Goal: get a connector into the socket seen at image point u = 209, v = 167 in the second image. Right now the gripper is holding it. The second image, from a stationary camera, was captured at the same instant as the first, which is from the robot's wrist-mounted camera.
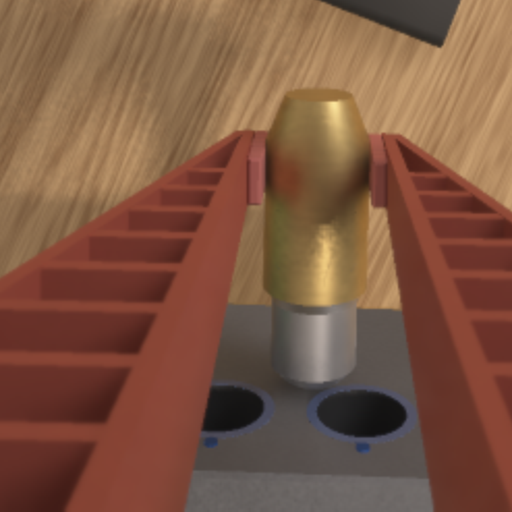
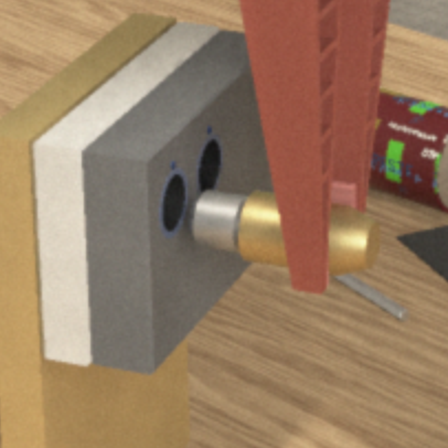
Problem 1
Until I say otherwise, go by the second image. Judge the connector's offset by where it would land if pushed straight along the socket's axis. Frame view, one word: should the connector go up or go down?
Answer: up
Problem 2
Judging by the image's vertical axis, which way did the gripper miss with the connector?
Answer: Down
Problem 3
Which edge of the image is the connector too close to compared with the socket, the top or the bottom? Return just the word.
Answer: bottom
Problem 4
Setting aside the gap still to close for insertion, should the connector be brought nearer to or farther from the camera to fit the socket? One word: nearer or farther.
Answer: farther
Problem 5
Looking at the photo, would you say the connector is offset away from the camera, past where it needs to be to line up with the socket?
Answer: No
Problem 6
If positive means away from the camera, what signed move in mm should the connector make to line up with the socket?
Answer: +9.3 mm
